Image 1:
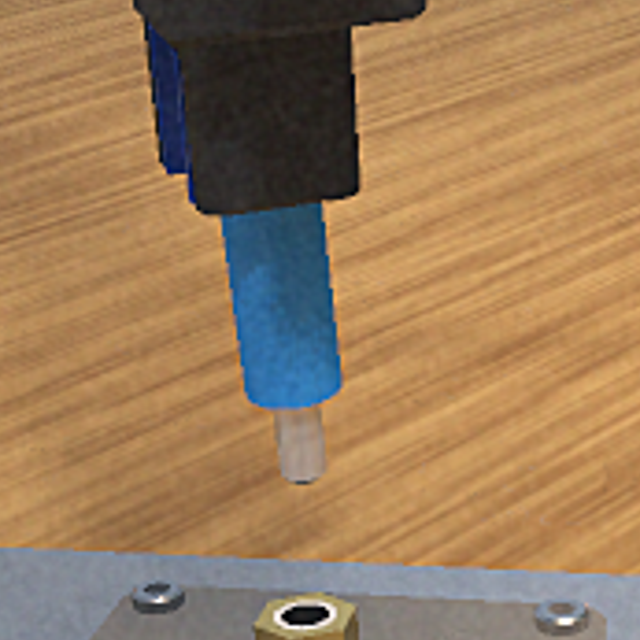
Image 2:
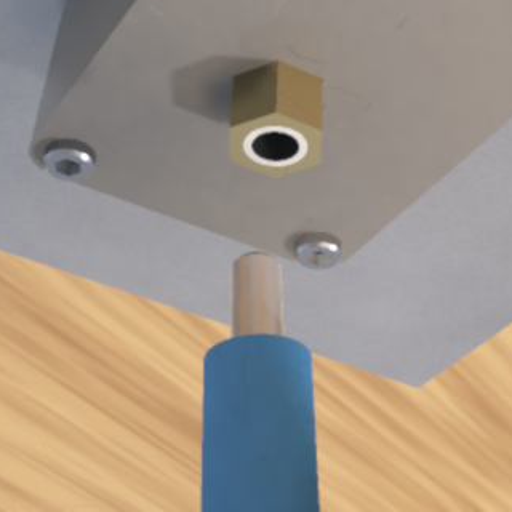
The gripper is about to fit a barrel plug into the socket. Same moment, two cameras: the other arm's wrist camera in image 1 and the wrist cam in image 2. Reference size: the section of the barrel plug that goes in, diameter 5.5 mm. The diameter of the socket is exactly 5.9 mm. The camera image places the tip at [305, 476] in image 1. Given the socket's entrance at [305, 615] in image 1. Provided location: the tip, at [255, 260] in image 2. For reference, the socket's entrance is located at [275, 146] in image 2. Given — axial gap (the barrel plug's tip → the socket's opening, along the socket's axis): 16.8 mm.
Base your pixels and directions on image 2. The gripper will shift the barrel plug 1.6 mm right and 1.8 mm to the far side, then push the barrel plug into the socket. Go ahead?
Not yet. Tilt the barrel plug's rear end 4° left and 3° to the near side, pivoting on its tip. Then make that move, and guide it straight in.
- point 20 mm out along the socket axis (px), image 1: [290, 457]
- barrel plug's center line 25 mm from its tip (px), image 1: [278, 267]
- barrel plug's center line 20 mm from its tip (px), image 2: [259, 450]
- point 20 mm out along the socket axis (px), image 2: [268, 297]
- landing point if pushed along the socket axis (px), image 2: [262, 136]
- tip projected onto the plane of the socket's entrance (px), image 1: [317, 607]
